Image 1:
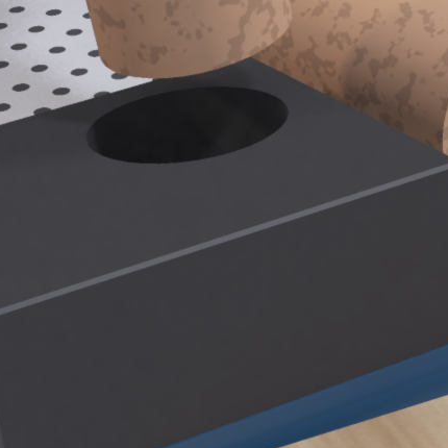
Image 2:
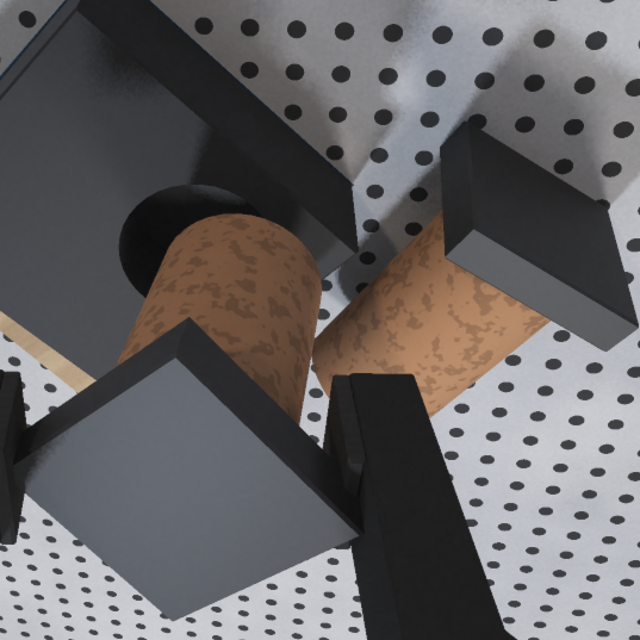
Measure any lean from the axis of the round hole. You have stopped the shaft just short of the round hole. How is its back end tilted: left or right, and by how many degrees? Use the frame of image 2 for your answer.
Left, 7°
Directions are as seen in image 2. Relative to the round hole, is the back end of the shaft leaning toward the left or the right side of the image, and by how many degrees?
Toward the left side, 7 degrees
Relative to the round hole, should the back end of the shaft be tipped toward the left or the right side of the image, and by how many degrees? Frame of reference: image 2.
Toward the right side, 7 degrees
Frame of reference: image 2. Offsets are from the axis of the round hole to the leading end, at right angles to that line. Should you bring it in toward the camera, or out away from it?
Out away from it
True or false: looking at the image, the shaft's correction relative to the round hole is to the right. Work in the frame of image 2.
False
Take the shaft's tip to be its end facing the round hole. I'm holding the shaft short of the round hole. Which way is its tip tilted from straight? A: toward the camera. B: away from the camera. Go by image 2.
B
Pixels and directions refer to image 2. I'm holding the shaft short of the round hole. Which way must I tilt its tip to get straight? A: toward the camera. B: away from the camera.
A
